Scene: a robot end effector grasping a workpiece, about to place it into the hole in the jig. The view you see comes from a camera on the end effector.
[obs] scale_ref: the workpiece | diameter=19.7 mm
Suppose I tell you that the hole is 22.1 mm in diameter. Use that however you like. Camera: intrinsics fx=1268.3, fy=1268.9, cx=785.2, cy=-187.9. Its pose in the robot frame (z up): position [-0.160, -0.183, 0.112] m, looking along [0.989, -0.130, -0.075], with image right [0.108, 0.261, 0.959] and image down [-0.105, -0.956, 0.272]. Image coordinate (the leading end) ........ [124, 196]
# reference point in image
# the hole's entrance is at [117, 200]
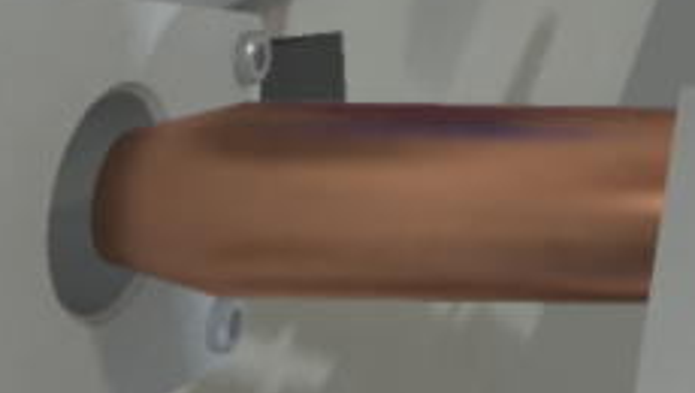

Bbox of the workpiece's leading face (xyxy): [90, 129, 154, 264]
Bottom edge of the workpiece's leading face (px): [113, 264]
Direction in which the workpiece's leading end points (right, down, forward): [-1.00, -0.02, -0.02]
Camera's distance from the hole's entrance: 15.3 cm
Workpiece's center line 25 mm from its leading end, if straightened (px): [364, 199]
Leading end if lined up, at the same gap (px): [122, 200]
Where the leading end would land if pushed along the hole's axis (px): [119, 196]

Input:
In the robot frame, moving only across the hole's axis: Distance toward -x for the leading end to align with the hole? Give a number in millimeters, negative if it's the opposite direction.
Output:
0

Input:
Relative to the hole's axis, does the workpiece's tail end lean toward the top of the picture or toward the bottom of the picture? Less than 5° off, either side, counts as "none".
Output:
none

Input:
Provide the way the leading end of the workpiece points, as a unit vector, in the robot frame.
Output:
[-0.13, -0.24, -0.96]

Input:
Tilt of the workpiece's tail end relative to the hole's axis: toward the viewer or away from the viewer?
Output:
Away

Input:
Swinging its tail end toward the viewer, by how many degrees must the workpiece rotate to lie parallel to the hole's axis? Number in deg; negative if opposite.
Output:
+3

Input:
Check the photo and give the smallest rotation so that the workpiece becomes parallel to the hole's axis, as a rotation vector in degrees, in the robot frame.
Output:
[-1, -2, 1]

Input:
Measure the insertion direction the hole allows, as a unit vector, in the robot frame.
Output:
[-0.09, -0.26, -0.96]
